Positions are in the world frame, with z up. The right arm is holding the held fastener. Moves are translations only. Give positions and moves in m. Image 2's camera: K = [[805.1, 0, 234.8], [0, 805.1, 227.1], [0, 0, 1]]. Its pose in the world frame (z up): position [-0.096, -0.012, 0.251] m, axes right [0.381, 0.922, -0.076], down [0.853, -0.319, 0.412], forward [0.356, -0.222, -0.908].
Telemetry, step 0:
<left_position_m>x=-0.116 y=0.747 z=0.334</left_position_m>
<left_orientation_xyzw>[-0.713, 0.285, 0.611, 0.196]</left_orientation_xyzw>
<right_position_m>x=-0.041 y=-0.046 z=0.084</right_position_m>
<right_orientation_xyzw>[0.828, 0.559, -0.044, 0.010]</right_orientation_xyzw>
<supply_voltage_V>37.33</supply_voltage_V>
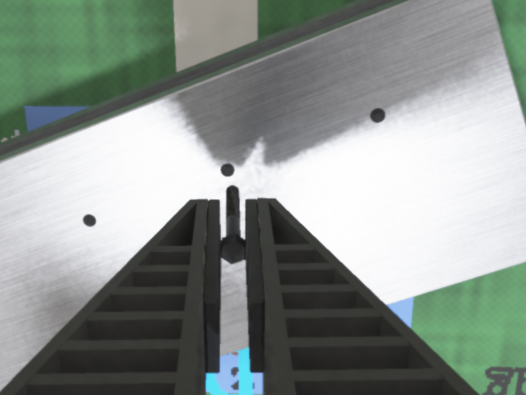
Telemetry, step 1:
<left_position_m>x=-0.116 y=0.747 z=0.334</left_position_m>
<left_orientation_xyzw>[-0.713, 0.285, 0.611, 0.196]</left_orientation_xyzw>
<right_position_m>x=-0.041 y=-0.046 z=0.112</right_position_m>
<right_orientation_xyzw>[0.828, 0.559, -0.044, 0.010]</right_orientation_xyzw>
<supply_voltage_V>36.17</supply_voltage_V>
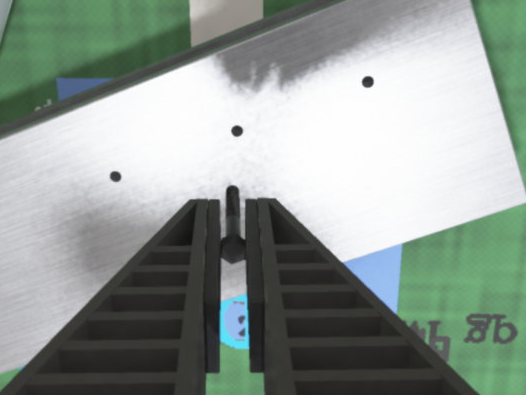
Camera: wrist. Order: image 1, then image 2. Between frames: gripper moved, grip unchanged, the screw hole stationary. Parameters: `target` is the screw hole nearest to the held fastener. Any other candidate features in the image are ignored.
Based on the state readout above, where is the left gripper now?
x=-0.116 y=0.747 z=0.334
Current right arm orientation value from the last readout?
[0.828, 0.559, -0.044, 0.010]
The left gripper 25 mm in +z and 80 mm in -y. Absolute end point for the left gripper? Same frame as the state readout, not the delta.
x=-0.116 y=0.667 z=0.359
